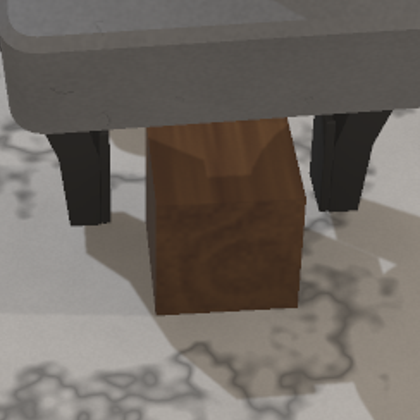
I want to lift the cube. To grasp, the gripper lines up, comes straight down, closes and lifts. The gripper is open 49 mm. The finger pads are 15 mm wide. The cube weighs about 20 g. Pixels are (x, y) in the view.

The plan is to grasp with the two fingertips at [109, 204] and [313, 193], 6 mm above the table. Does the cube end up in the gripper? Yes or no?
Yes
